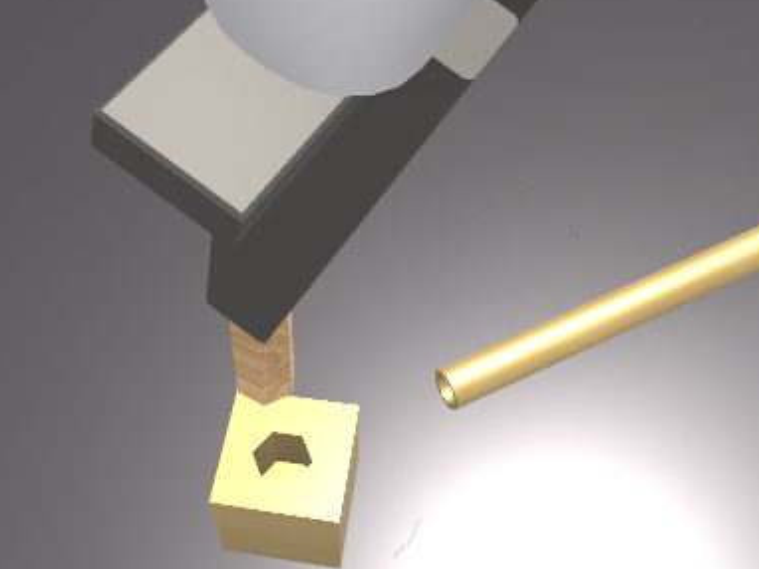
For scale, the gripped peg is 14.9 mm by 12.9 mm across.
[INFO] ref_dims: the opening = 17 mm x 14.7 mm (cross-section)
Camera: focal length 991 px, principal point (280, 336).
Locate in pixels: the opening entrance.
(282, 457)

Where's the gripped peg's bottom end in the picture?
(266, 380)

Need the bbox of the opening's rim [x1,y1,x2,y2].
[253, 432, 311, 483]

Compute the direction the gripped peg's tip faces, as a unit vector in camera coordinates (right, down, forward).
[0.04, 0.63, 0.77]

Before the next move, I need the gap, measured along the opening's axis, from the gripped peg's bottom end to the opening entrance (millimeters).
40.1 mm

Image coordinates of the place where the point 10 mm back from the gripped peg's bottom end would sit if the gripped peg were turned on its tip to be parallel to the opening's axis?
(263, 358)

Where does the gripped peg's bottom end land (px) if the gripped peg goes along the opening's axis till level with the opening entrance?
(277, 456)

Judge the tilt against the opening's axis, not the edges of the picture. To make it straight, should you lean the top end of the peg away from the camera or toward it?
toward

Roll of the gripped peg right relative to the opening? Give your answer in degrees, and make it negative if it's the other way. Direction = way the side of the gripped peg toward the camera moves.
-23

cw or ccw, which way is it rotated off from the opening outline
cw
